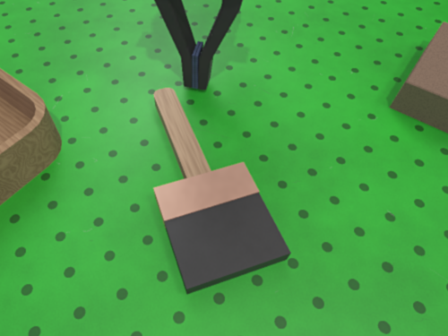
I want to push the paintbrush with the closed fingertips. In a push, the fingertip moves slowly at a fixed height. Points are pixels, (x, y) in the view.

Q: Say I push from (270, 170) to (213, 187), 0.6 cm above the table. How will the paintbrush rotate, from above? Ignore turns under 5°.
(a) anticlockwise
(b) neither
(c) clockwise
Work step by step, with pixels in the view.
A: In the view, it goes mostly left.
The center of mass is at (203, 190).
The push's line passes through the center of mass.
Pushing left, through the center of mass, slides it with almost no turn.
Answer: b
